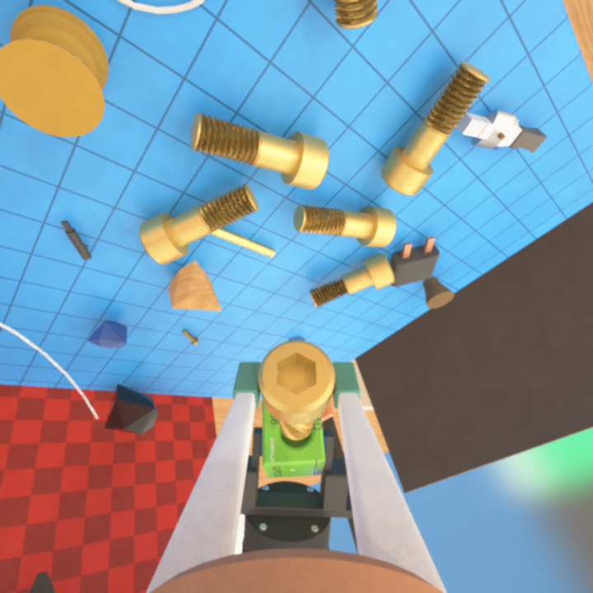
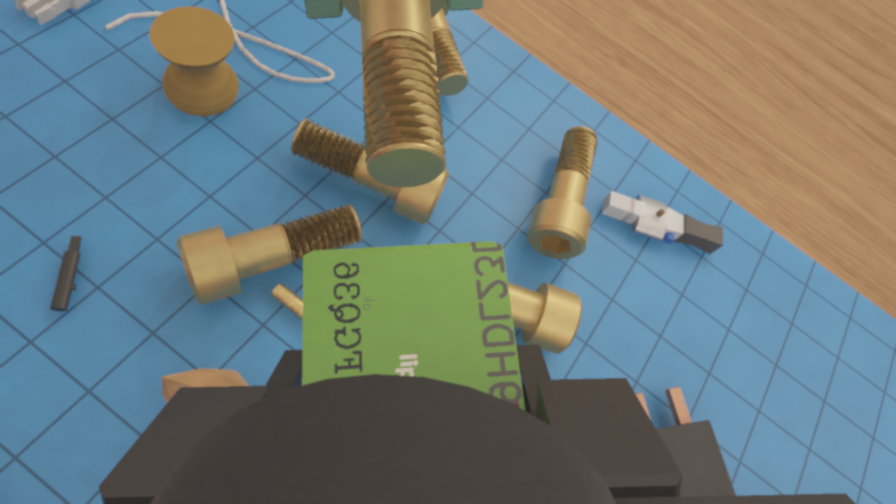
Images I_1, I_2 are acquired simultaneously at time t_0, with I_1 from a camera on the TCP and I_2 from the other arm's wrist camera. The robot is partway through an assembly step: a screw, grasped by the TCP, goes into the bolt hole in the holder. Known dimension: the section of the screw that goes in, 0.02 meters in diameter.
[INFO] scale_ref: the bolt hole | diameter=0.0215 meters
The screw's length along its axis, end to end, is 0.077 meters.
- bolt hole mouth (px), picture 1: (295, 429)
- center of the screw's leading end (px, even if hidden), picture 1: (296, 422)
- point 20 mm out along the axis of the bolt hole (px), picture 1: (296, 421)
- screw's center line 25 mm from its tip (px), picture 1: (296, 410)
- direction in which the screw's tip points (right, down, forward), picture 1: [0.00, 0.55, 0.84]
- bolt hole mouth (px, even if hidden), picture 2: (414, 278)
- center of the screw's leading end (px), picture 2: (406, 169)
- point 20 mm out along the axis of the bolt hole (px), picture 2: (408, 201)
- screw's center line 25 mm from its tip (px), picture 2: (400, 86)
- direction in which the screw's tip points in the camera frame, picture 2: [0.09, 0.92, -0.39]
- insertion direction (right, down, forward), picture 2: [0.09, 0.92, -0.39]
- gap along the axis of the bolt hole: 27.3 mm
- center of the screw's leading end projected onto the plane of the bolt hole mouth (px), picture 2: (414, 274)
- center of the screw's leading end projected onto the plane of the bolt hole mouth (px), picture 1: (296, 433)
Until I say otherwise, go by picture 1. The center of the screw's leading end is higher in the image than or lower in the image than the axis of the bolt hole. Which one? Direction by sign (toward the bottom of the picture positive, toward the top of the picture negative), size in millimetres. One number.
2.8
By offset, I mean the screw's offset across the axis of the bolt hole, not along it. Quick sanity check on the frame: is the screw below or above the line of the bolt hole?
Below
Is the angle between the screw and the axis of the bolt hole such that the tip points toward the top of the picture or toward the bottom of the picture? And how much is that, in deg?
0 degrees
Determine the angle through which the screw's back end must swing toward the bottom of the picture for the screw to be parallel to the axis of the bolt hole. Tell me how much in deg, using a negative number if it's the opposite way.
0
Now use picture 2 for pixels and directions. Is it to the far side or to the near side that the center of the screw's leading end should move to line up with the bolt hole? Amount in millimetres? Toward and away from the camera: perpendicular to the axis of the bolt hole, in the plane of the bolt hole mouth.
far side, 2.8 mm
